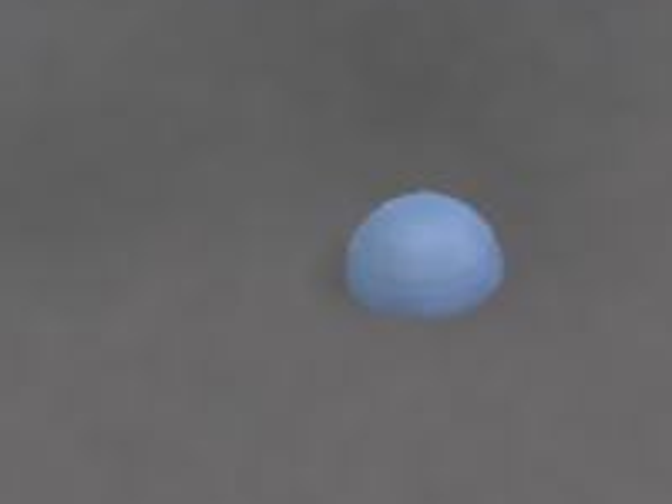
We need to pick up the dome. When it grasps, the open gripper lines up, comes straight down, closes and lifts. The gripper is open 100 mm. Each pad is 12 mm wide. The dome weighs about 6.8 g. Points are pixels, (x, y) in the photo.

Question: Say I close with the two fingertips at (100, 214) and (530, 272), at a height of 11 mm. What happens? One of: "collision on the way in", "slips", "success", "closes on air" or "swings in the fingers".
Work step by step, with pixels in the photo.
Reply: Way in: clear.
The fingers overlap it by 6 mm from their tips.
They meet a corner or a slope.
That's too steep for friction to hold.
Answer: slips
